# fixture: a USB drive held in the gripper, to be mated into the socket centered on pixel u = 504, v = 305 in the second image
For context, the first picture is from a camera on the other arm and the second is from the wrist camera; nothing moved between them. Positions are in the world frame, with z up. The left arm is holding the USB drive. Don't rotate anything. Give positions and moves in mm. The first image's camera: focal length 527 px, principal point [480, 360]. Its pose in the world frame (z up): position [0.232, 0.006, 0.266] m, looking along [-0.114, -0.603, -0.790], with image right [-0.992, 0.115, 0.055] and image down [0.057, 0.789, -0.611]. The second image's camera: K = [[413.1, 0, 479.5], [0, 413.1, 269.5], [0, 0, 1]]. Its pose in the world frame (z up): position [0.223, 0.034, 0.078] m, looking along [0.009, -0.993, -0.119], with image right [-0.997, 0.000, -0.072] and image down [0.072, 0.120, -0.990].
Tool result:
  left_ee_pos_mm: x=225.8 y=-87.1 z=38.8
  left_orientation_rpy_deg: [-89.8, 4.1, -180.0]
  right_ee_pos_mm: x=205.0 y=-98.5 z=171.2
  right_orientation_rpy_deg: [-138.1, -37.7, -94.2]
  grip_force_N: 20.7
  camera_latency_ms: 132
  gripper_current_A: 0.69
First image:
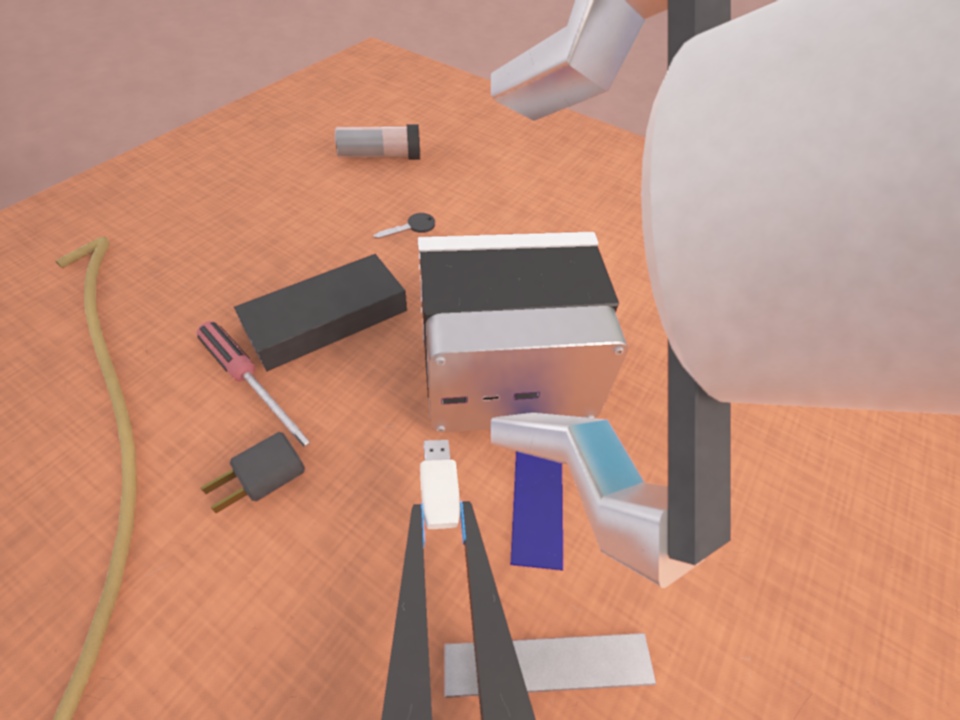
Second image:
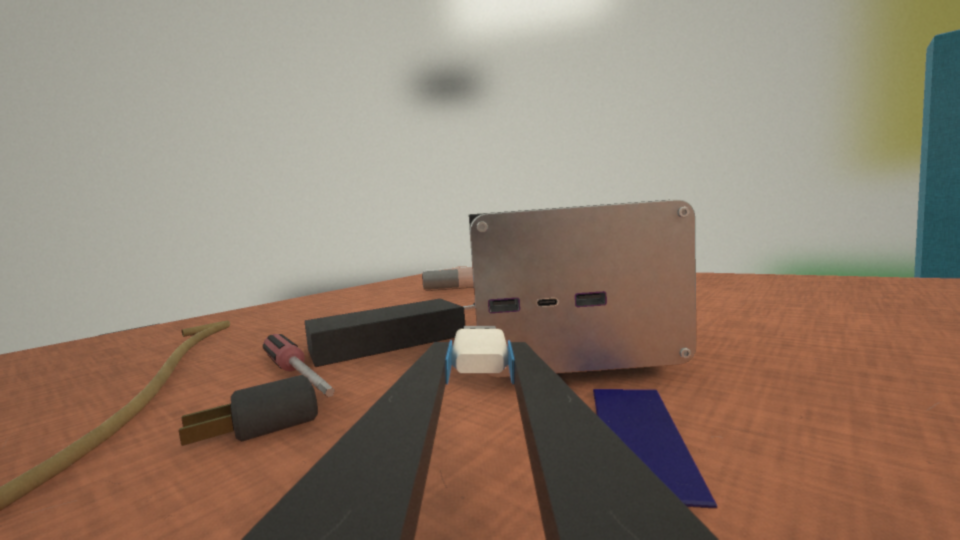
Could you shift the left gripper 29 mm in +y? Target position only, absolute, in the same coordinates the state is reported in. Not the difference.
x=225.8 y=-58.1 z=38.8

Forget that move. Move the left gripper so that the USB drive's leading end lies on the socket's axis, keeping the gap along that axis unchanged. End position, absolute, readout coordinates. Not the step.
x=214.9 y=-87.1 z=43.9
